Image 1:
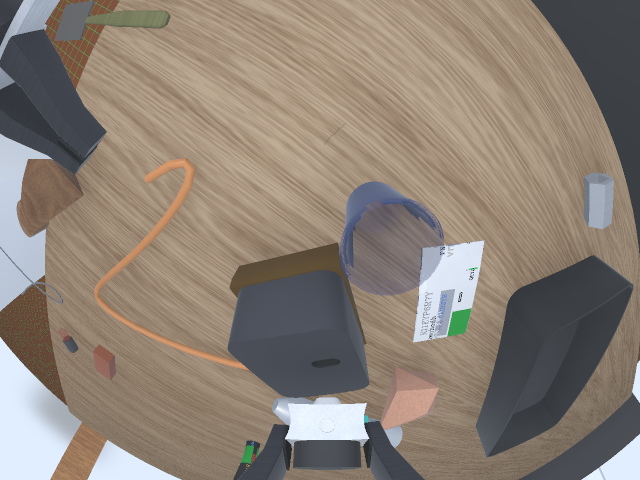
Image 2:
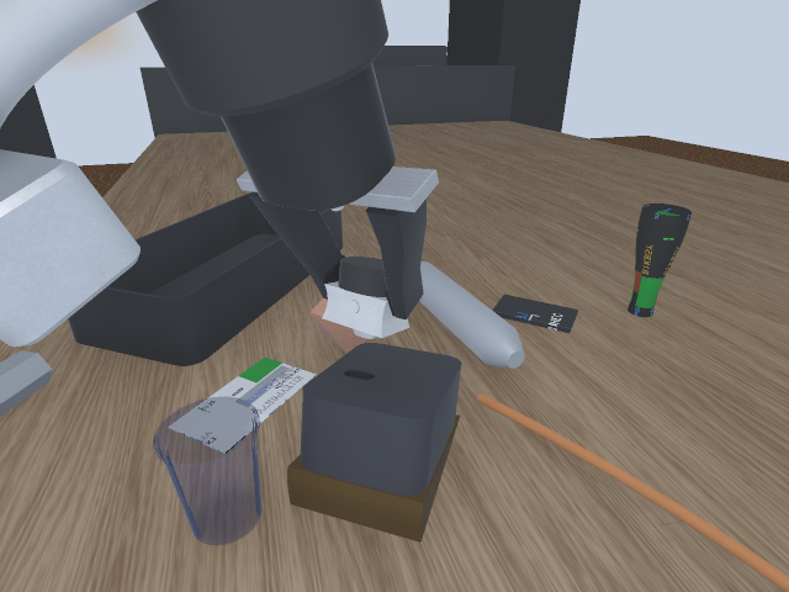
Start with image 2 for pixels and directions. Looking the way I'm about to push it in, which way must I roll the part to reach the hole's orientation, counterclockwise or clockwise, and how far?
Counterclockwise, 14.8°.
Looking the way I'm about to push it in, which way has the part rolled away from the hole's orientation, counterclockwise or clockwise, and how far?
Clockwise, 14.8°.
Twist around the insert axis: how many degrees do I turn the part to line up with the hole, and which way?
14.8°, counterclockwise
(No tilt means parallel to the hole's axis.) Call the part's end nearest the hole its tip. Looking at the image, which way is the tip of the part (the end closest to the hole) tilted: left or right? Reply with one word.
left
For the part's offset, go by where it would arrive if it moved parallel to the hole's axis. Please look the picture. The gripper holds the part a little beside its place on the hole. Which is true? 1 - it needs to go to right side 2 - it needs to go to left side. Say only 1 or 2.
2
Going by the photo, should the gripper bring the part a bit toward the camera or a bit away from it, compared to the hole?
A bit toward the camera, 1.2 mm.
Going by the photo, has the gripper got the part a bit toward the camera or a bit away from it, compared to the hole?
A bit away from the camera, 1.2 mm.
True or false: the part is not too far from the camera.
False
